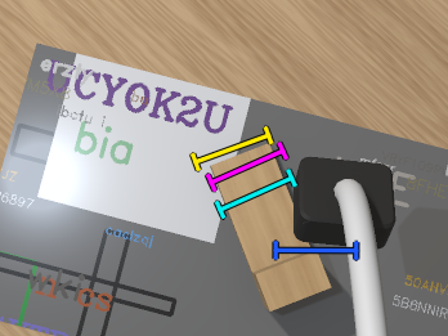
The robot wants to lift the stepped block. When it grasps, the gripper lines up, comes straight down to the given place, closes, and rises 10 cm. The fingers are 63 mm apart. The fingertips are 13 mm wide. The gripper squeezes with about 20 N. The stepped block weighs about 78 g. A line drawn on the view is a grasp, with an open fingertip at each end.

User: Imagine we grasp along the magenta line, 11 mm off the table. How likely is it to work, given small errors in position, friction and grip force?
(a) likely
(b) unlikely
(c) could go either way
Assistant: a
